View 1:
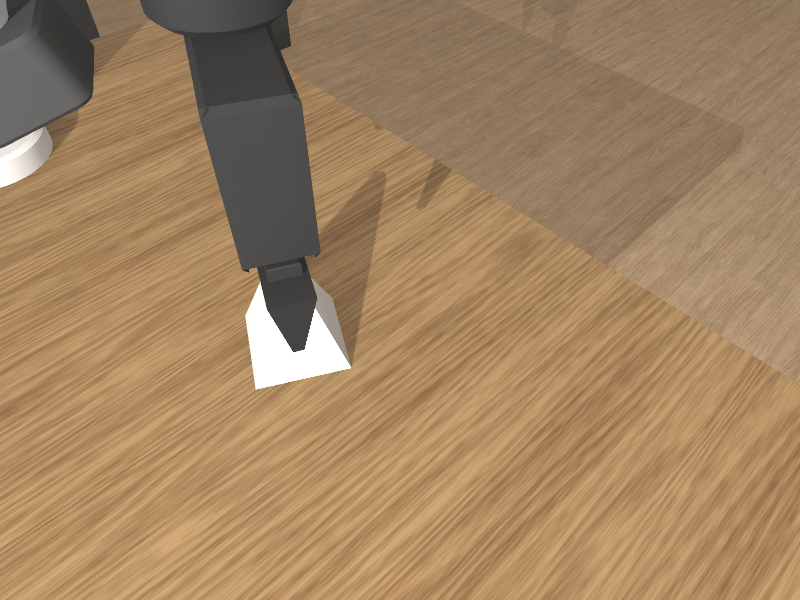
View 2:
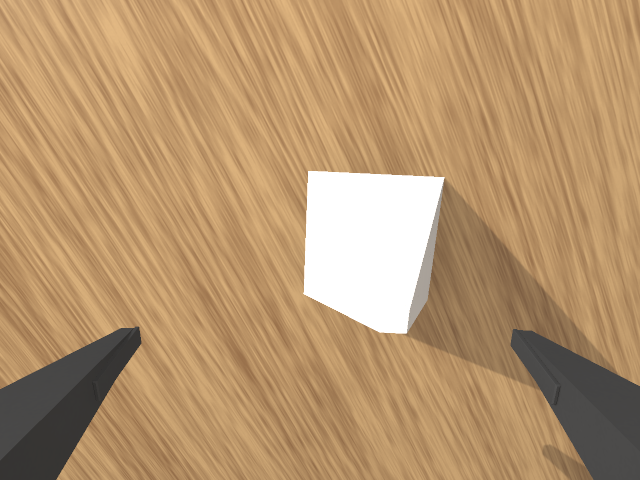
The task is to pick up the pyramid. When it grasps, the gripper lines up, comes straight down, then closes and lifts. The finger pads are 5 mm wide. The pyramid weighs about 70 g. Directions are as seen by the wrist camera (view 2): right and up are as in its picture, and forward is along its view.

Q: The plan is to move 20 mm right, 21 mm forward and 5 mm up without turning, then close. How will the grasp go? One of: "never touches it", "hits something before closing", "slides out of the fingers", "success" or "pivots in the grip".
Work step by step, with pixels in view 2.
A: Open fingertips: (240, 301) and (550, 302)
Their height above the table: 60 mm
Way in: clear.
The fingers overlap it by 9 mm from their tips.
Width at the pads: 13 mm
Once gripped, the pads press on it about 20° from head-on.
Weight: about 70 g
Center of mass: (375, 255), 2 mm horizontally from the middle of where it's gripped
The pads can hold that.
Answer: success
